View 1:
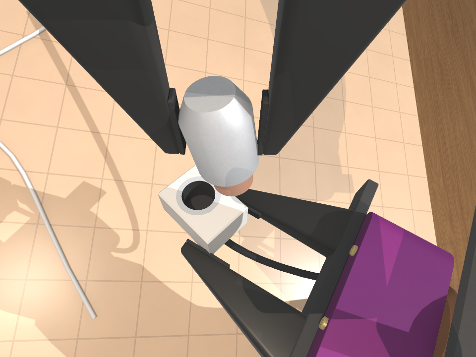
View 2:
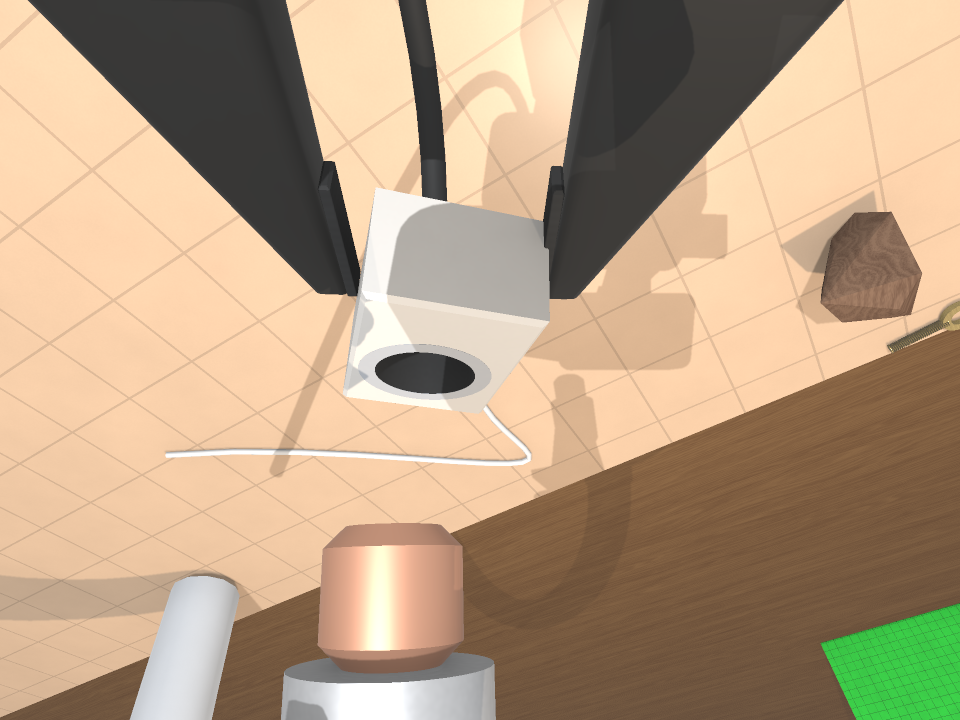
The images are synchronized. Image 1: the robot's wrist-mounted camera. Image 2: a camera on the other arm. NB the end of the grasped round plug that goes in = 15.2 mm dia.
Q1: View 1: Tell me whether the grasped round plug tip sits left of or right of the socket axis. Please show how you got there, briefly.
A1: Tip at (233, 182), socket at (198, 195)
Gap along the axis ≈ 27.4 mm
Pushed straight in, it lands at (233, 213)
Its miss has a component of 33.3 px right
Scale that way ≈ 2.17 px/mm
Offset = 33.3 / 2.17 = 15.3 mm
Final answer: right
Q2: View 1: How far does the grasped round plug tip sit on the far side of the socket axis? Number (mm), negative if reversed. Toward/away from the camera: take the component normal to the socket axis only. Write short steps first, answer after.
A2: View 1: tip at (233, 182), socket at (198, 195)
View 2: tip at (394, 526), socket at (425, 374)
Let g be the gap along the axis, d the offset away from view 1's camera, and s the offset to the right in view 1
s ≈ 15.3 mm
In view 1 it looks 2.2 mm out along the axis: 0.5 g + 0.86 d - 0.09 s = 2.2
In view 2 it looks 17.1 mm out along the axis: 0.91 g + 0.28 d - 0.3 s = 17.1
Solving: g = 27.5 mm, d = -11.8 mm
Final answer: -11.8
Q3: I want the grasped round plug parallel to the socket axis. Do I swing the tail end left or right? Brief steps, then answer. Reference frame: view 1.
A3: Tip at (233, 182)
30 mm back along its center line: (219, 128)
If it were straight, that would be at (233, 129)
The difference has a component of 14.3 px left
At about 3.34 px/mm, that's 14.3 / 3.34 = 4.3 mm
Its tail end leans asin(4.3 / 30) = 8° that way, so its tip points right
Final answer: right
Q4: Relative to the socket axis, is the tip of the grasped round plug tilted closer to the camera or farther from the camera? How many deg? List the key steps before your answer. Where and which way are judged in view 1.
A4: Tip at (233, 182)
30 mm back along its center line: (219, 128)
If it were straight, that would be at (233, 129)
The difference has a component of 2.7 px farther from the camera
At about 2.54 px/mm, that's 2.7 / 2.54 = 1.1 mm
Its tail end leans asin(1.1 / 30) = 2° that way, so its tip points closer to the camera
Final answer: closer, 2°
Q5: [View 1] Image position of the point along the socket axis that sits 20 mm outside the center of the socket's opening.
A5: (193, 171)
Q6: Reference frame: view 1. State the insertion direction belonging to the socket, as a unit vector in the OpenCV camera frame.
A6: [-0.01, 0.54, 0.84]
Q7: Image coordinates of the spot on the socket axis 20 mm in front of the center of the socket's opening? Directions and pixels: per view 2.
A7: (415, 500)
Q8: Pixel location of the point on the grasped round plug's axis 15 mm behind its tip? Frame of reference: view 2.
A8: (391, 675)
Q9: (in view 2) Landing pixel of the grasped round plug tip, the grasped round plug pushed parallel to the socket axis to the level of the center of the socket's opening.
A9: (413, 312)
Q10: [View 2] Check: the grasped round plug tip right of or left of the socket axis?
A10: left
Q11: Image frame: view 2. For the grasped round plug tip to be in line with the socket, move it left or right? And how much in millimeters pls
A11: right, 2.4 mm
